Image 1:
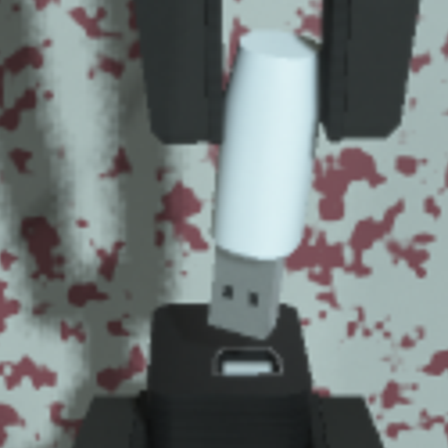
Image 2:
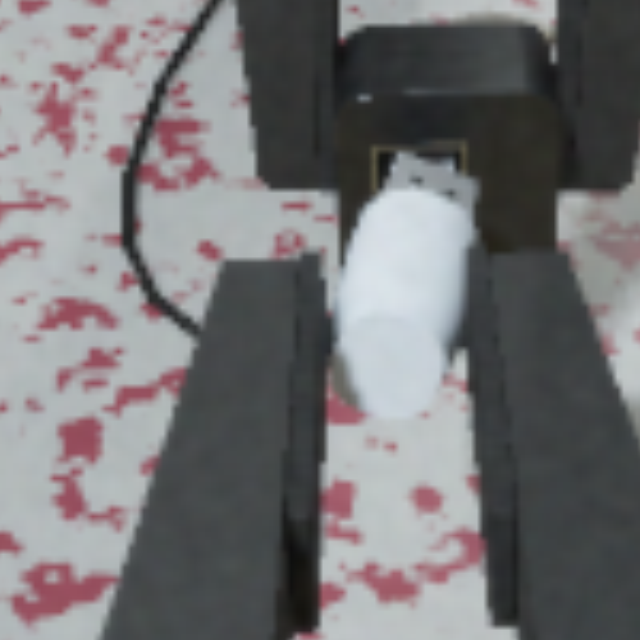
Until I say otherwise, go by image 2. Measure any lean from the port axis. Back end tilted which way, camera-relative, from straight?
Toward the camera.
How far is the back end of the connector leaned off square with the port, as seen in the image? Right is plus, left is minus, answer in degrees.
-5°
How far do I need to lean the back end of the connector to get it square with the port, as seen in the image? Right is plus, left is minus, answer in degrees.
5°
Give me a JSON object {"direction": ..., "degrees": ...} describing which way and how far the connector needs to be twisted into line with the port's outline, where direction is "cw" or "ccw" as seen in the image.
{"direction": "ccw", "degrees": 22}
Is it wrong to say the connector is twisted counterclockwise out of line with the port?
Yes
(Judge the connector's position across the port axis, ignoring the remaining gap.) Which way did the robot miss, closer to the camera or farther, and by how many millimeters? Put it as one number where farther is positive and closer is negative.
-2 mm
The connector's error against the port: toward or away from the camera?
Toward
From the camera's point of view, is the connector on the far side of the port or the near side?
The near side
